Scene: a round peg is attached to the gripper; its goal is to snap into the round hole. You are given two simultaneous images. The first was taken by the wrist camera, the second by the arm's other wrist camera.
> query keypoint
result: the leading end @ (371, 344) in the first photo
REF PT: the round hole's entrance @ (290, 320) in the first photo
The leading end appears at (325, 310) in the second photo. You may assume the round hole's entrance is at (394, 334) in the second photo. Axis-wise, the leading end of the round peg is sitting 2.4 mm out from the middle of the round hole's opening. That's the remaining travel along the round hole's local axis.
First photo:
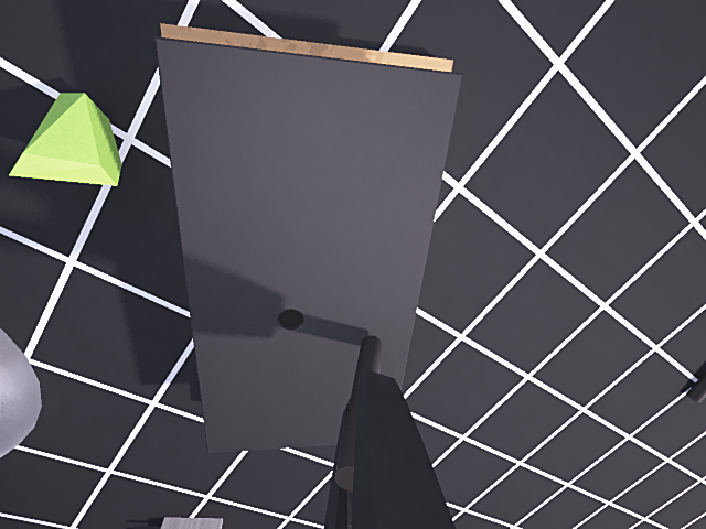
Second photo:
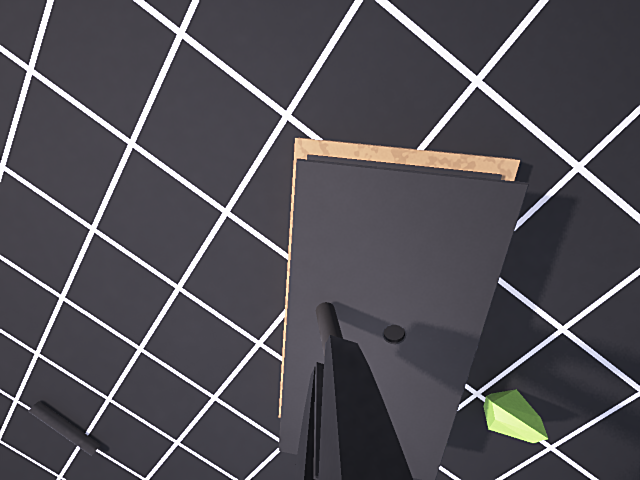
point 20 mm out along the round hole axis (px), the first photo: (288, 374)
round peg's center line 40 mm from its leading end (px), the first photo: (352, 478)
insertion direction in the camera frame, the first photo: [-0.13, -0.42, 0.90]
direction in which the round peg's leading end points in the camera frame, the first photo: [0.13, -0.34, 0.93]
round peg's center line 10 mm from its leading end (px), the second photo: (330, 332)
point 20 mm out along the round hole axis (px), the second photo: (401, 383)
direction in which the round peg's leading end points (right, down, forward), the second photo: [-0.13, -0.41, 0.90]
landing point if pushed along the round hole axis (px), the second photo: (326, 305)
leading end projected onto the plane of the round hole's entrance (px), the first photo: (369, 339)

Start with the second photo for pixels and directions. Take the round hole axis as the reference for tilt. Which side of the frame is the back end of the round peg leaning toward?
Right

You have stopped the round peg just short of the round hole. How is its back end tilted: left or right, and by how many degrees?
Right, 15°

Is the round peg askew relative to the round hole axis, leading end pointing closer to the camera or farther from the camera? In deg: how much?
closer, 6°

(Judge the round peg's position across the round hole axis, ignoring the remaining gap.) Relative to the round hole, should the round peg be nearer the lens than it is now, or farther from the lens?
Farther

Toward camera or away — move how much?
8.8 mm away from the camera.
